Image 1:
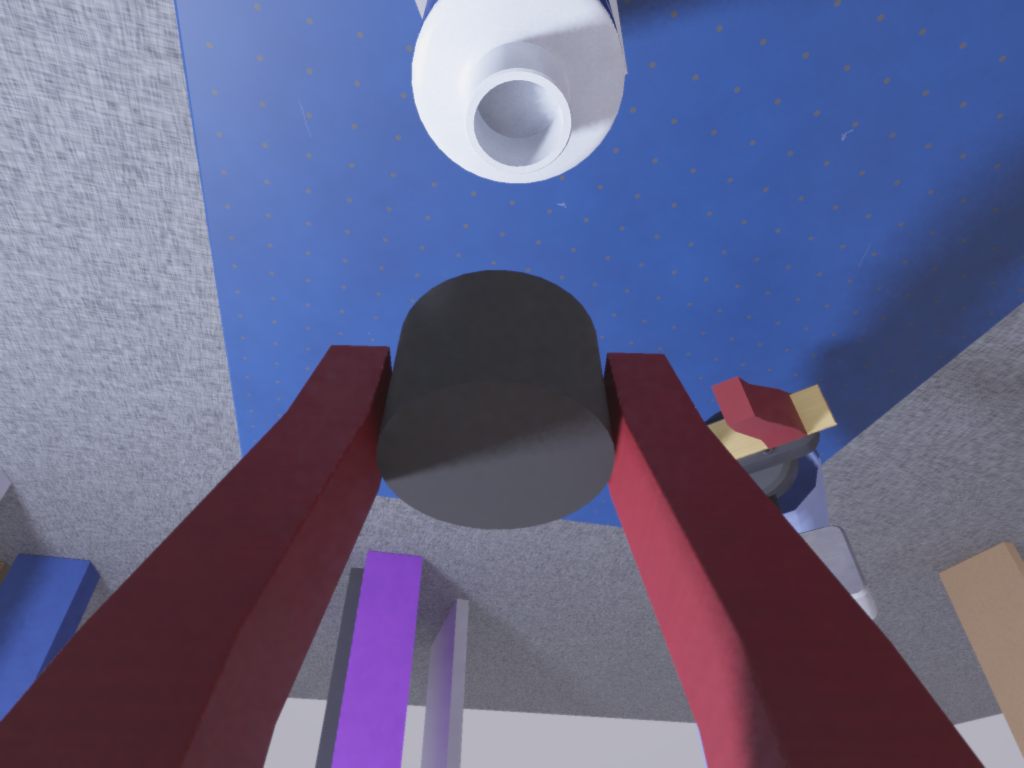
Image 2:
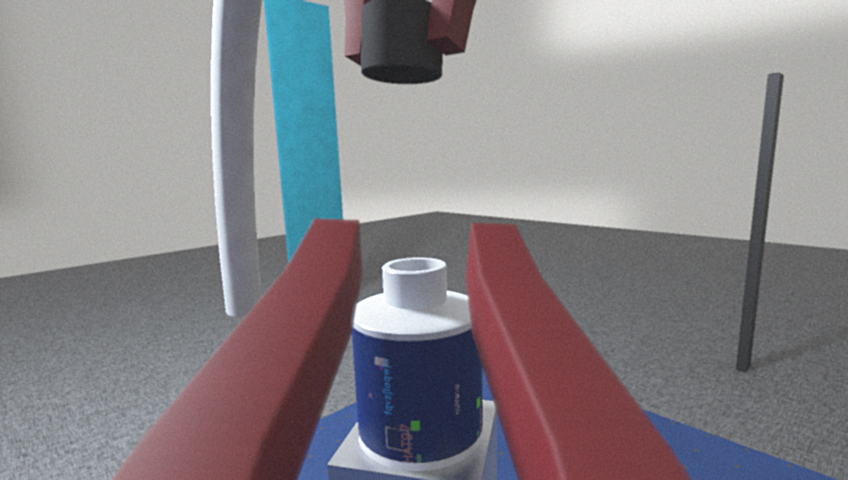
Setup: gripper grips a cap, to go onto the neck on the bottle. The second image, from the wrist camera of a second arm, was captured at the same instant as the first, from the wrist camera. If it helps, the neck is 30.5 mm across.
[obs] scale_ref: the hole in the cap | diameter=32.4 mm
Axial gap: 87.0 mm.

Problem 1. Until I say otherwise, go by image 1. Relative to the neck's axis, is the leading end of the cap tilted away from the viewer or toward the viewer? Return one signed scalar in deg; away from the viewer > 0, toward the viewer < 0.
+5.8

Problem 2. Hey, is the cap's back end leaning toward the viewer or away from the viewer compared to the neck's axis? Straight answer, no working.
Toward

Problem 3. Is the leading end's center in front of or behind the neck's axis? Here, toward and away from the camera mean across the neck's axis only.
In front

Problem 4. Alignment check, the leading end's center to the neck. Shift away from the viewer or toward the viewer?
Away

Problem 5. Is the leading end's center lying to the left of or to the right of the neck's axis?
Left

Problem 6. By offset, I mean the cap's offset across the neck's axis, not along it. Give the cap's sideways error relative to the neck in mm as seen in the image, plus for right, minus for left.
-3.9 mm
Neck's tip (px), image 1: (518, 125)
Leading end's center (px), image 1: (498, 351)
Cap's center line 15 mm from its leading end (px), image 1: (497, 411)
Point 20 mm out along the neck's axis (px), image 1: (518, 164)
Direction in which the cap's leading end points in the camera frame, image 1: [0.00, -0.70, 0.71]
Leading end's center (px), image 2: (401, 75)
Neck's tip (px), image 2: (414, 264)
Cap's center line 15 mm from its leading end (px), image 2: (402, 40)
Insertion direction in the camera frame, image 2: [0.03, 0.98, 0.20]
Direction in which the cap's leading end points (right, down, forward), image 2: [-0.02, 0.99, 0.12]
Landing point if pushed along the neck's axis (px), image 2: (409, 263)
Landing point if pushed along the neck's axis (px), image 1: (504, 120)
